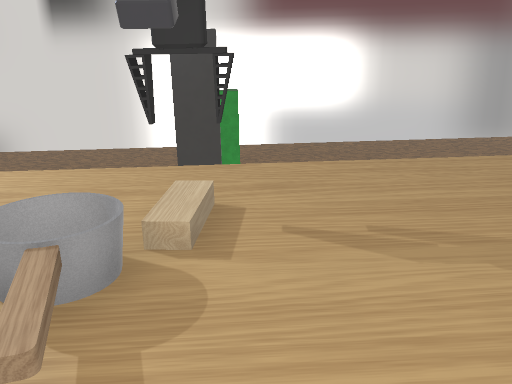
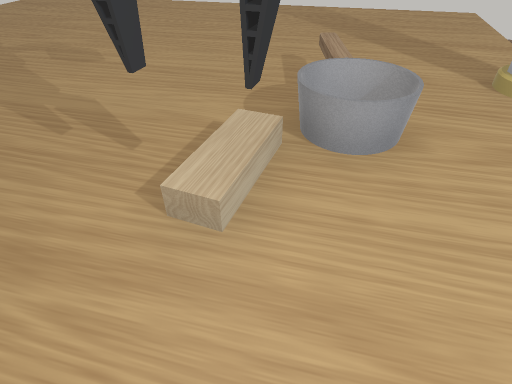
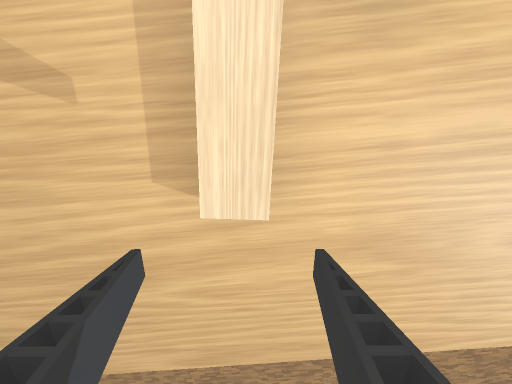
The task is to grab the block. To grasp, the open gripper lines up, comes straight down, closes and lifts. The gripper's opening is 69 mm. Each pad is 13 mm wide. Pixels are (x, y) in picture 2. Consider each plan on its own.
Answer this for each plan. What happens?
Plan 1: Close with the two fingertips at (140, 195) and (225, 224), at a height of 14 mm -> It's held firmly, and lifts cleanly.
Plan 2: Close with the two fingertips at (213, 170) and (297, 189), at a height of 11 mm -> A finger hits the block on the way in.
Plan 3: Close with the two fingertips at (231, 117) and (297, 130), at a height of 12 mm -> A finger hits the pan on the way in.
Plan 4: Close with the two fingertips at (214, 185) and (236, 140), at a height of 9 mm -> A finger hits the block on the way in.
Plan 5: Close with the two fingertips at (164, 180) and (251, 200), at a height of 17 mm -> It's held firmly, and lifts cleanly.
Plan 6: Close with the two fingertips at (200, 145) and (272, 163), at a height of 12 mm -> It's held firmly, and lifts cleanly.
